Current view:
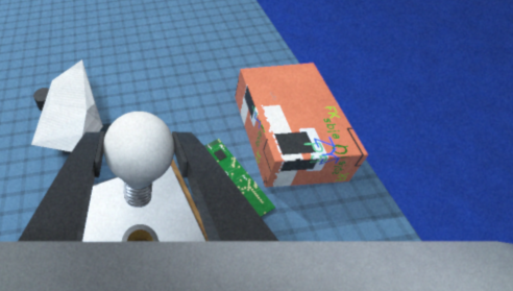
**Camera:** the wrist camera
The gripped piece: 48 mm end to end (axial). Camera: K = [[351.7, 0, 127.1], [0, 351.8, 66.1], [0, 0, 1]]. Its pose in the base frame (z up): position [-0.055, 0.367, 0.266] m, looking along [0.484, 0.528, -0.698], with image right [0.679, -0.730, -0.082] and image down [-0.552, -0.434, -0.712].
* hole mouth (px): (140, 243)
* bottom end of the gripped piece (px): (137, 196)
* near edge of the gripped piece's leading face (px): (139, 208)
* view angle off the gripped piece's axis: 39°
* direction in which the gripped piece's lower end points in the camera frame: [0.00, 0.86, 0.50]
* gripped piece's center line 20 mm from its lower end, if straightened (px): (135, 176)
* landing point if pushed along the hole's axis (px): (142, 232)

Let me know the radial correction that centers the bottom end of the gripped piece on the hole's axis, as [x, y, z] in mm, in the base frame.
[-5.3, -2.7, 0.0]

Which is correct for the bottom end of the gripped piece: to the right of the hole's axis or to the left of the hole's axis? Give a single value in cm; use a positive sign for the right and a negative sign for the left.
0.23

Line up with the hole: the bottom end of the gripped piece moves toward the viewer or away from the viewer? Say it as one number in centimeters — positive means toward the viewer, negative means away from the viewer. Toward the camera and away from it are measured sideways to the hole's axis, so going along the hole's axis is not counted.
0.55

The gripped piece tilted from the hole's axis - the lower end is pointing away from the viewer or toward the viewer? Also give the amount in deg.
13° toward

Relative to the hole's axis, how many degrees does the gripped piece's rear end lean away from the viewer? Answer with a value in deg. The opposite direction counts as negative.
13

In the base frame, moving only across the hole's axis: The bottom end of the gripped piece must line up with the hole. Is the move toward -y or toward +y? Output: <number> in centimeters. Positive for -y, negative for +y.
0.27

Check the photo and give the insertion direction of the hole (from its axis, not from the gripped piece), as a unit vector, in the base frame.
[0.00, 0.00, -1.00]

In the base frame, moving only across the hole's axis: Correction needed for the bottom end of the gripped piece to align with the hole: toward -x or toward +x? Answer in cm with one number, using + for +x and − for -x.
-0.53

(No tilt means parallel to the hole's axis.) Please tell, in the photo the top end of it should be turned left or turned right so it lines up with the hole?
left

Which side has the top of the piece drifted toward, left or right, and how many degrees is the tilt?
Right, 6°
